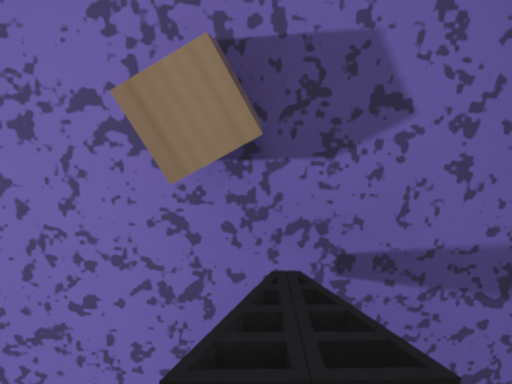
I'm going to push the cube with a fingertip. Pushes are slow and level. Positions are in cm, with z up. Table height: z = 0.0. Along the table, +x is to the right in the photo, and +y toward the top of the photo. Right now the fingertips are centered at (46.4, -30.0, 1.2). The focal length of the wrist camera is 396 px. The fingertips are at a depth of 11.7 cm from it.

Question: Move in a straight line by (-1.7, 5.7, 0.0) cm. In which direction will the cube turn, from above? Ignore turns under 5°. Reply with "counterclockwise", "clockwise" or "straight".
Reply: counterclockwise
